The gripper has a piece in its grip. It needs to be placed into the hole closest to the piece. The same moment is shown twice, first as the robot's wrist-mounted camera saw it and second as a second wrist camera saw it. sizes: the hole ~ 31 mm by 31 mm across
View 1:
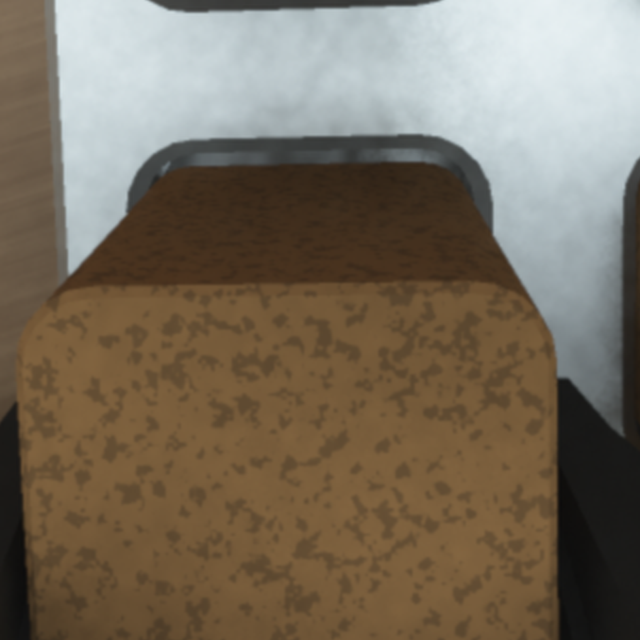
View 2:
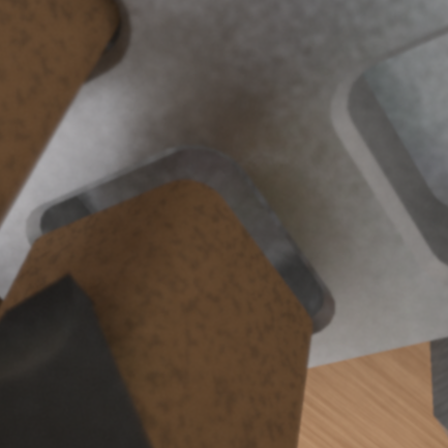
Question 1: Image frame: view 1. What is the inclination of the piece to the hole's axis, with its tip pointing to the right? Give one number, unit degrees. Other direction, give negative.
0

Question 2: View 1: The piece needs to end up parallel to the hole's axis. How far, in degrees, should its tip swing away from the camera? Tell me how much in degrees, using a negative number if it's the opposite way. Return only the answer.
1
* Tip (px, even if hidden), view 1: [308, 322]
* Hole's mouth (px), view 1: [310, 316]
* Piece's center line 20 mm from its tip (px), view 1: [301, 396]
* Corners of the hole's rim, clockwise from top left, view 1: [139, 156], [475, 149], [479, 475], [153, 476]
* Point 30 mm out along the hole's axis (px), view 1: [299, 430]
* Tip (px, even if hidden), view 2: [169, 287]
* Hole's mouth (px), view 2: [175, 271]
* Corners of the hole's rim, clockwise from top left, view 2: [20, 224], [210, 143], [337, 320], [149, 368]
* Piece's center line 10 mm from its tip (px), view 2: [151, 344]
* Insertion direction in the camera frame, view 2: [0.27, -0.64, 0.72]
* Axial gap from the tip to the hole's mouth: 0.3 cm
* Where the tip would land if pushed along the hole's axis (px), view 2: [174, 272]
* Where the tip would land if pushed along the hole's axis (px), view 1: [309, 314]
